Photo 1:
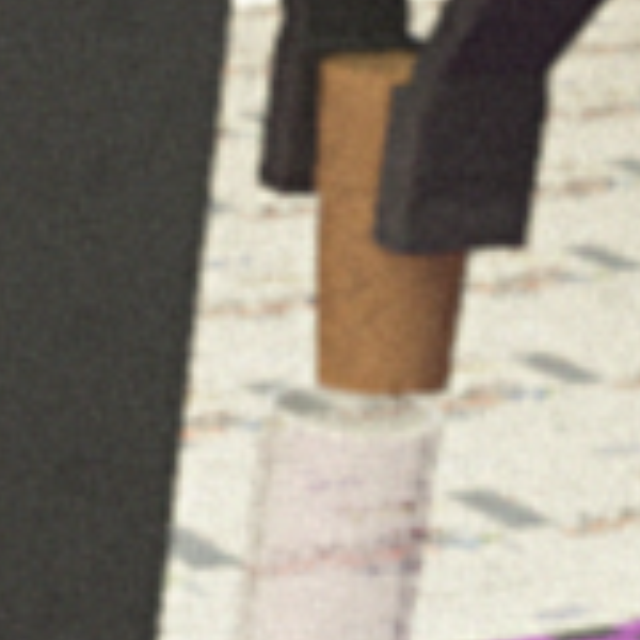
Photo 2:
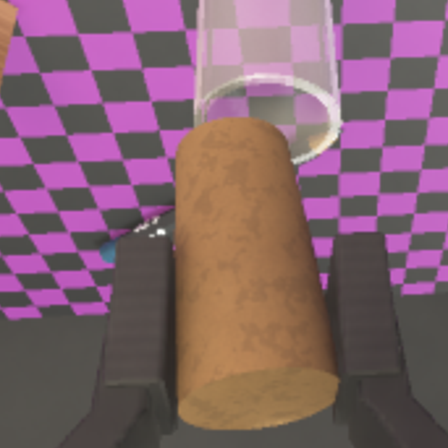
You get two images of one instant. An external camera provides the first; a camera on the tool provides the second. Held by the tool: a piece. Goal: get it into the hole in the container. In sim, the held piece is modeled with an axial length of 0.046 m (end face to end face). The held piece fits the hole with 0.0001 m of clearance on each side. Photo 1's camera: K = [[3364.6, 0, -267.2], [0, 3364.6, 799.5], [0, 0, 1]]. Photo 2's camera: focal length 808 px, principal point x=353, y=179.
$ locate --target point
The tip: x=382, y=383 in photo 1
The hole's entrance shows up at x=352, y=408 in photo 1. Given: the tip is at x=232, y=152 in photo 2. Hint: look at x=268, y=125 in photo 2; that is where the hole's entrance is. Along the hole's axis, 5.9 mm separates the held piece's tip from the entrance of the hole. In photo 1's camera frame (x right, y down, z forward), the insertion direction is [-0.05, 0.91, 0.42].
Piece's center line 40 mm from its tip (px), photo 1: x=405, y=106
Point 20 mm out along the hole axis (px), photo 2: x=270, y=217
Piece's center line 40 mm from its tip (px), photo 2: x=257, y=363
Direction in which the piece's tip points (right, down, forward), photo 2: [-0.18, -0.81, 0.56]
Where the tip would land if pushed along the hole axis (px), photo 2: x=233, y=126
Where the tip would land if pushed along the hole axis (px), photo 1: x=376, y=421
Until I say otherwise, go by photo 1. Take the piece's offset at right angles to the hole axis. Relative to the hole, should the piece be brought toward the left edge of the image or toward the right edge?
It should be brought toward the left edge.
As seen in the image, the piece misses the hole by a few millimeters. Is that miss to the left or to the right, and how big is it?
To the right, 3.7 mm
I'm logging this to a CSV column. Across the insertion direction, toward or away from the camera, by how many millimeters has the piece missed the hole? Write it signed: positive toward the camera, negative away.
5.1
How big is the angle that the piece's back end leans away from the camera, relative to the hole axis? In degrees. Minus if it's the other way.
5
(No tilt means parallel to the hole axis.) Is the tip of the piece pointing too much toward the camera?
Yes
